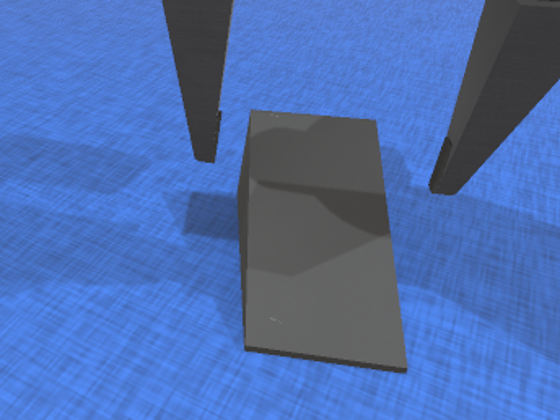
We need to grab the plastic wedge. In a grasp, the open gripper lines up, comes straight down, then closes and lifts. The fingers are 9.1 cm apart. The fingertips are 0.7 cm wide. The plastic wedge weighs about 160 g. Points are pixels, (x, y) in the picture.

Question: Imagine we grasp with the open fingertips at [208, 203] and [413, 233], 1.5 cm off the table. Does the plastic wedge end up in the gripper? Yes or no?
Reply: Yes
